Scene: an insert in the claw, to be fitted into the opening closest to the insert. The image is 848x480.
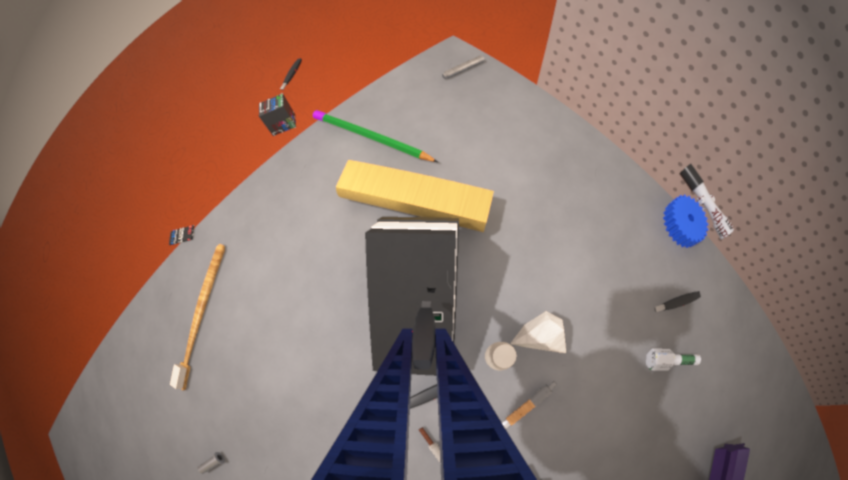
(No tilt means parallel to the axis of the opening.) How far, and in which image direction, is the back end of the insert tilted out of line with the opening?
3° to the right

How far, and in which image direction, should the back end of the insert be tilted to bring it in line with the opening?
3° to the left

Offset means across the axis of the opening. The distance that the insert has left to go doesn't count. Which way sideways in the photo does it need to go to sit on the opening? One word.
right

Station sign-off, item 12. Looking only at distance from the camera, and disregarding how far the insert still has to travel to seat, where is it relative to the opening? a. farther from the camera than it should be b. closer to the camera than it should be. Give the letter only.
a

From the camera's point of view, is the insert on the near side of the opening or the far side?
The far side.
